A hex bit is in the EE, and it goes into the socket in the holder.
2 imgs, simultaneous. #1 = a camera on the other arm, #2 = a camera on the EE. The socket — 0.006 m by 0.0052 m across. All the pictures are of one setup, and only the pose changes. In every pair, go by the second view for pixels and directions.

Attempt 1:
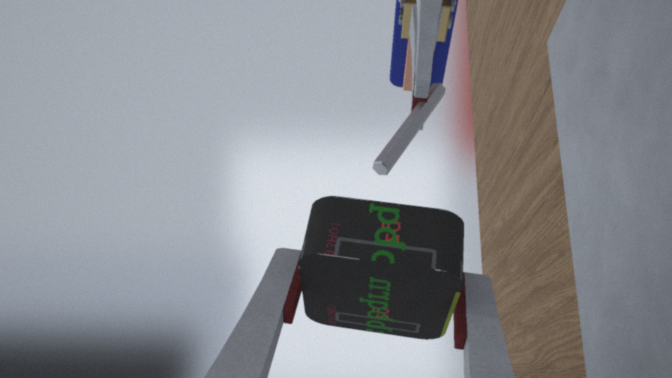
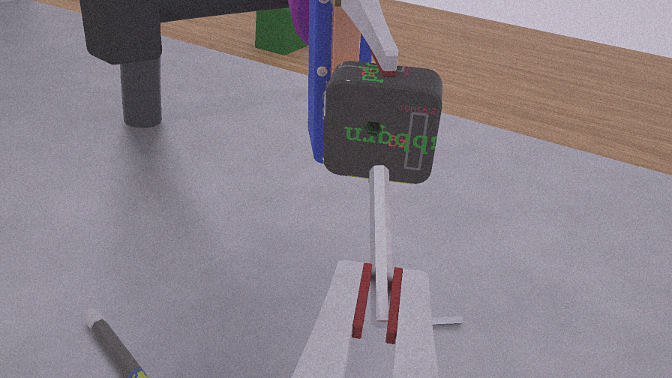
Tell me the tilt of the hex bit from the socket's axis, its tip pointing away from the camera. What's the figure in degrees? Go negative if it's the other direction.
-18.9
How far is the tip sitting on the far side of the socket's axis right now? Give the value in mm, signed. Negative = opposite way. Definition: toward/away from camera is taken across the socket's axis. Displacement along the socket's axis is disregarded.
-1.9
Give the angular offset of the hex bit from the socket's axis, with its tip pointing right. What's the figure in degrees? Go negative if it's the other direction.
-9.9
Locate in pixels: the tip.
[379, 169]
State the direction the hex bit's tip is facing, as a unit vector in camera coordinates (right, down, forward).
[0.03, -0.82, 0.57]

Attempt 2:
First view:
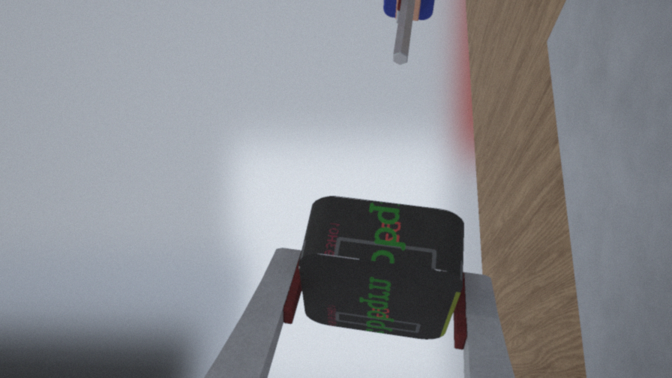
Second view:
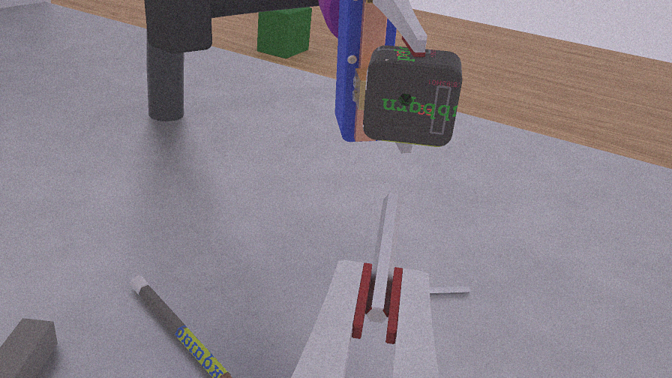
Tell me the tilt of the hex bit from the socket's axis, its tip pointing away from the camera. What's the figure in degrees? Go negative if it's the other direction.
0.0
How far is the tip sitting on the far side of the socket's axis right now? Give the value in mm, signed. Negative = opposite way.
-0.1
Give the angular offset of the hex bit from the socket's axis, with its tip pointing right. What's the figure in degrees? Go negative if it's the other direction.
0.2
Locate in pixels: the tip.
[392, 200]
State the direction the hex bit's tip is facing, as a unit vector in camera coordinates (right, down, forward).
[0.16, -0.57, 0.81]

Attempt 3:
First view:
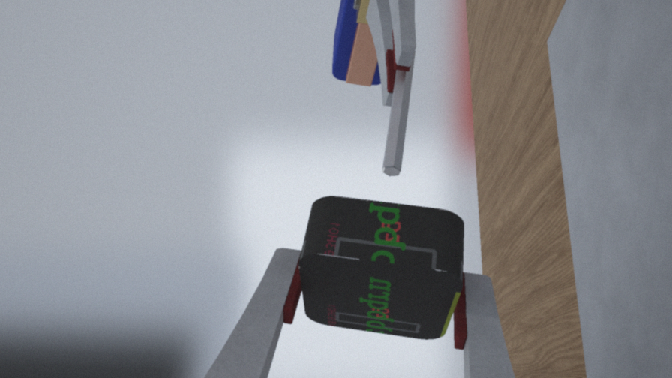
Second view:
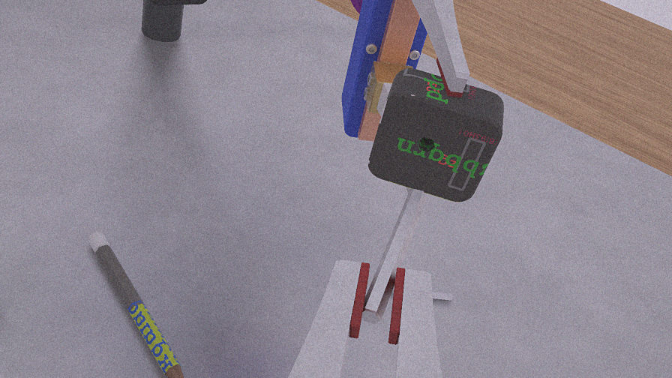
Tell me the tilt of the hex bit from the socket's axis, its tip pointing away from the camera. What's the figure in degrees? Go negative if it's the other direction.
0.6
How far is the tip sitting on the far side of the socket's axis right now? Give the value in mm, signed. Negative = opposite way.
1.9
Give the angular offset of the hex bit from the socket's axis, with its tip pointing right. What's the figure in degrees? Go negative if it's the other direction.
5.8
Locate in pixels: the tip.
[417, 195]
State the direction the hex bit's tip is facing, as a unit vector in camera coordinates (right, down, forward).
[0.35, -0.61, 0.71]

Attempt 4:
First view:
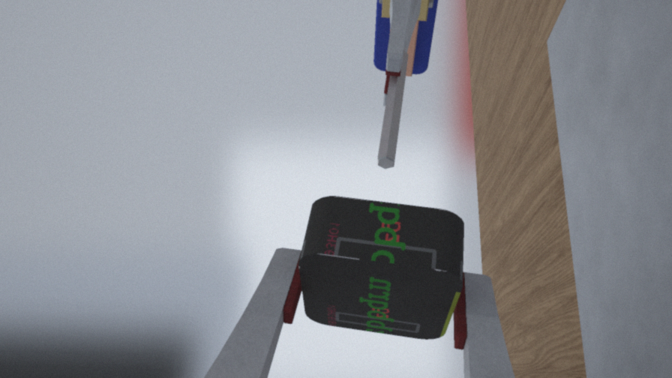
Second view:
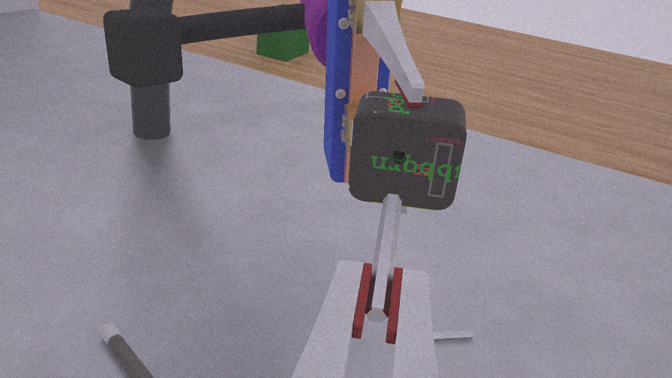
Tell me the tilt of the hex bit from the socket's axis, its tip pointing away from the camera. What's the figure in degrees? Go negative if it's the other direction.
0.0
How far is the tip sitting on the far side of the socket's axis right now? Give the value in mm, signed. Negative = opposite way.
0.0
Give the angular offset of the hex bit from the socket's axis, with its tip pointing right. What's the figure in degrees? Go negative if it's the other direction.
0.0
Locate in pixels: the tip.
[392, 200]
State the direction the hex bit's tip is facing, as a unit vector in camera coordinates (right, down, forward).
[0.16, -0.57, 0.81]
